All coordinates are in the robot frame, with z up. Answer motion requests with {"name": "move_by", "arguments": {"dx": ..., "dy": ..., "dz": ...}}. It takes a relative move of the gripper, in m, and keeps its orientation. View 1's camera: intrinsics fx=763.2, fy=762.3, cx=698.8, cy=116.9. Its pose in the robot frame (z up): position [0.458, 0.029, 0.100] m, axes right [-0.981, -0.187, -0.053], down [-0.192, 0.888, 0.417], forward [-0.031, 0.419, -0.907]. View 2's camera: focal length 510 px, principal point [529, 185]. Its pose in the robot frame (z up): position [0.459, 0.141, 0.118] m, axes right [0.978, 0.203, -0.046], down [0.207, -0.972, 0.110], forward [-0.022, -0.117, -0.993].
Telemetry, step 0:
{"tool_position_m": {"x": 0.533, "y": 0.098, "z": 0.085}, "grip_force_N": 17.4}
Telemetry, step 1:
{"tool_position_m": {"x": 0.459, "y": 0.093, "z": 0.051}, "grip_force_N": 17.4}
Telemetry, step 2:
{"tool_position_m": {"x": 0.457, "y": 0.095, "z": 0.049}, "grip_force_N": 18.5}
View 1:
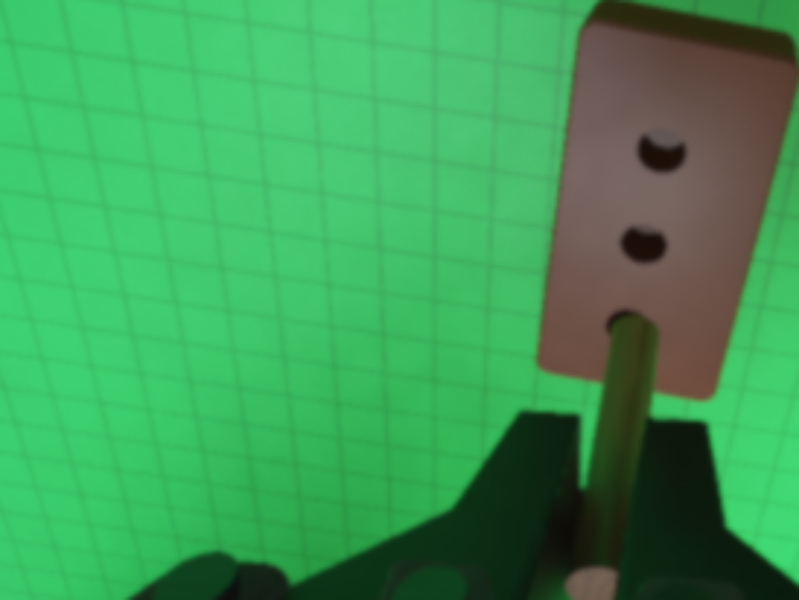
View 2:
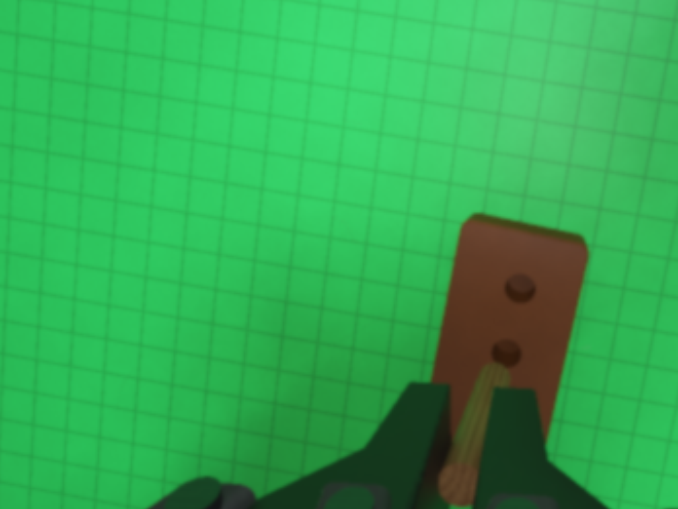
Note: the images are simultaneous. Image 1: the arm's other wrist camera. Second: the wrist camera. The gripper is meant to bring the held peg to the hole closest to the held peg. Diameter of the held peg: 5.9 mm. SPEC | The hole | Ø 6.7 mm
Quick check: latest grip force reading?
18.5 N
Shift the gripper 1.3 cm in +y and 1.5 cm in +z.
{"name": "move_by", "arguments": {"dx": 0.000, "dy": 0.013, "dz": 0.015}}
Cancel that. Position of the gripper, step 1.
{"x": 0.459, "y": 0.093, "z": 0.051}
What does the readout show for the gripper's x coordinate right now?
0.457
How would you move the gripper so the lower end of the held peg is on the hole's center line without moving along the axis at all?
{"name": "move_by", "arguments": {"dx": 0.001, "dy": -0.002, "dz": 0.000}}
